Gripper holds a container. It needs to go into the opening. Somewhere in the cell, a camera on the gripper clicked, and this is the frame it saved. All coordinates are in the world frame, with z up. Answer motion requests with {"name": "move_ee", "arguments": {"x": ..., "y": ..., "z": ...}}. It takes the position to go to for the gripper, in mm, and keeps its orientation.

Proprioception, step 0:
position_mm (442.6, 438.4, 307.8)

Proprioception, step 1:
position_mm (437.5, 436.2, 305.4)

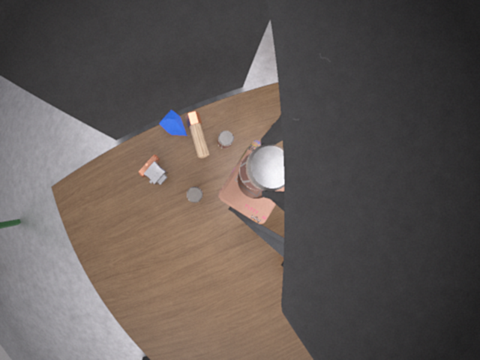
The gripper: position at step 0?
(442.6, 438.4, 307.8)

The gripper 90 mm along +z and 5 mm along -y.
{"name": "move_ee", "arguments": {"x": 437.5, "y": 431.2, "z": 395.4}}
